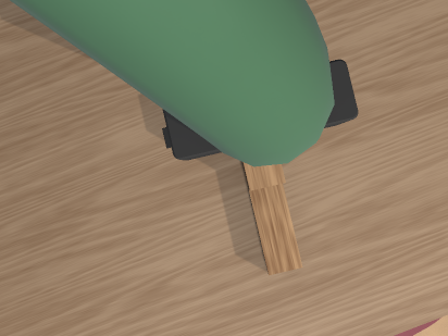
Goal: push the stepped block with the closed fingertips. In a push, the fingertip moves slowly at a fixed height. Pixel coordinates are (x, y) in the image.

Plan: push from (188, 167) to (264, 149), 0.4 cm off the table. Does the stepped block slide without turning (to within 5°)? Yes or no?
No
